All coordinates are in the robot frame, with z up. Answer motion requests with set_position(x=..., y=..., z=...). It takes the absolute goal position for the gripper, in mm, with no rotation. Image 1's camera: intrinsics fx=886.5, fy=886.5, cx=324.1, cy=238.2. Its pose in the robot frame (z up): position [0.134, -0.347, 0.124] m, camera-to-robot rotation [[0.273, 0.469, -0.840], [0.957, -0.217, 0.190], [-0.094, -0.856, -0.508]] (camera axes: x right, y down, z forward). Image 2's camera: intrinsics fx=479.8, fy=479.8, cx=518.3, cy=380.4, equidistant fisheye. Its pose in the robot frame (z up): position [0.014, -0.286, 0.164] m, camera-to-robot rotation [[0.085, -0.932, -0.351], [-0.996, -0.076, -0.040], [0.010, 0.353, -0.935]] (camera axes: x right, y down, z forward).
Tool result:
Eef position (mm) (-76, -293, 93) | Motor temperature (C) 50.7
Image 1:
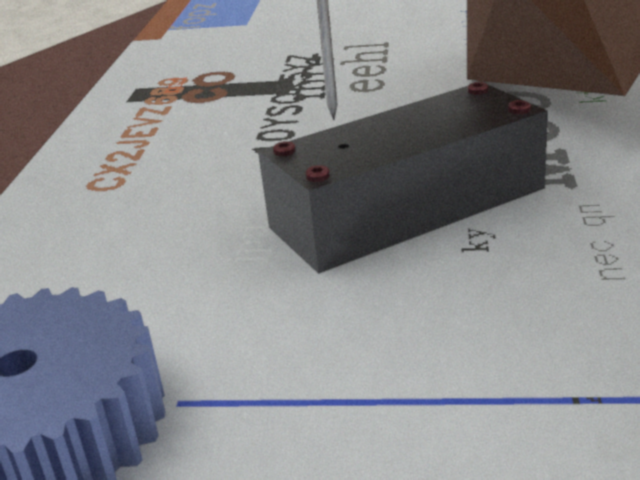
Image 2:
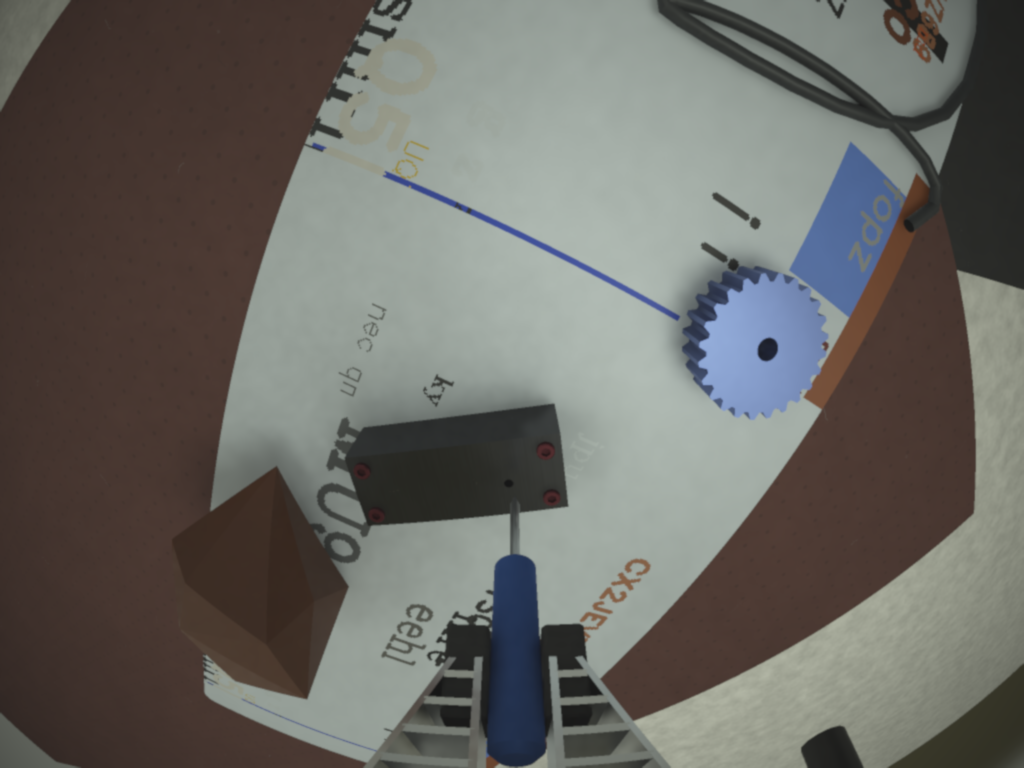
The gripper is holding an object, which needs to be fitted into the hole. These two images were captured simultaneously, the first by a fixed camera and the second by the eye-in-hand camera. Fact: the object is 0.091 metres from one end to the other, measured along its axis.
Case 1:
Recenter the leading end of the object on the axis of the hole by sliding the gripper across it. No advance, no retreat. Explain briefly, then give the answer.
Now at (-76, -293, 93)
Move by (0, 2, 0)
x: -76 + 0 = -76
y: -293 + 2 = -291
z: 93 + 0 = 93
So: set_position(x=-76, y=-291, z=93)
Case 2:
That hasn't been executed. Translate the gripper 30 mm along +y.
set_position(x=-76, y=-263, z=93)
